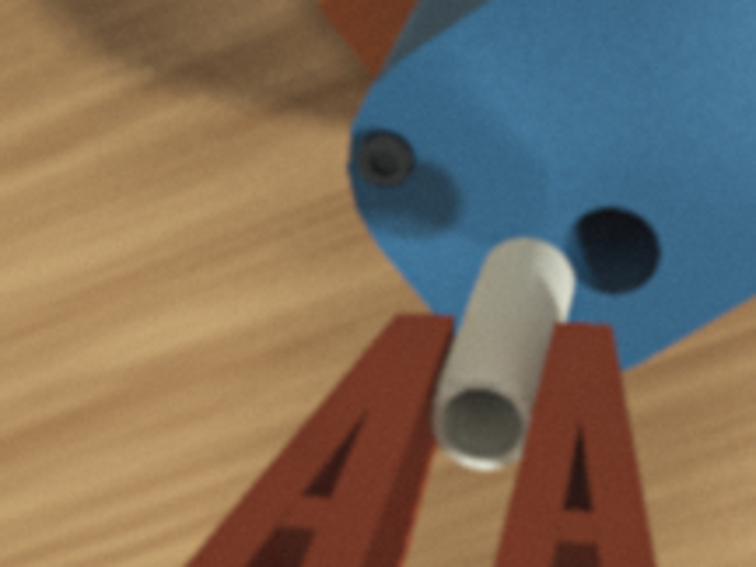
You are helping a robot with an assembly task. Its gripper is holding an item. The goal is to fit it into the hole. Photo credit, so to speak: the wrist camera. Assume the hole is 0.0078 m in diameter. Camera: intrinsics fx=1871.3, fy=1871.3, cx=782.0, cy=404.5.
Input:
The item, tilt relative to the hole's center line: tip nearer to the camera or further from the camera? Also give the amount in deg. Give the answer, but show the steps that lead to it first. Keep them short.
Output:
Tip at (527, 280)
20 mm back along its center line: (486, 409)
If it were straight, that would be at (492, 413)
The difference has a component of 2.4 px nearer to the camera
At about 13.14 px/mm, that's 2.4 / 13.14 = 0.2 mm
Its rear end leans asin(0.2 / 20) = 1° that way, so its tip points further from the camera
So: Further, 1°
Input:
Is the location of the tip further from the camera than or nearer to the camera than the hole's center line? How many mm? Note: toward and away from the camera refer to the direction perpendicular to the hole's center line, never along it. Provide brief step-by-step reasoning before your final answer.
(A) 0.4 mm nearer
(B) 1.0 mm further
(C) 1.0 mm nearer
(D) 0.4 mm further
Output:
Tip at (527, 280), hole at (612, 251)
Gap along the axis ≈ 10.4 mm
Pushed straight in, it lands at (542, 223)
Its miss has a component of 11.1 px nearer to the camera
Scale that way ≈ 11.36 px/mm
Offset = 11.1 / 11.36 = 1.0 mm
So: C
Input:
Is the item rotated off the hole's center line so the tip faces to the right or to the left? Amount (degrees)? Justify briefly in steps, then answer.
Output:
Tip at (527, 280)
20 mm back along its center line: (486, 409)
If it were straight, that would be at (492, 413)
The difference has a component of 6.6 px to the left
At about 15.45 px/mm, that's 6.6 / 15.45 = 0.4 mm
Its rear end leans asin(0.4 / 20) = 1° that way, so its tip points to the right
So: Right, 1°
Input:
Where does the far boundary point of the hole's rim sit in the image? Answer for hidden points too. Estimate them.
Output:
(602, 293)
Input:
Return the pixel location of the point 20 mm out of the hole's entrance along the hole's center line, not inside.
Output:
(591, 369)
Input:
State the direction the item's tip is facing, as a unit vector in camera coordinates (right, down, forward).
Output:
[0.01, -0.48, 0.88]
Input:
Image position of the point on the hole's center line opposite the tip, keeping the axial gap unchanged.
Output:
(602, 309)
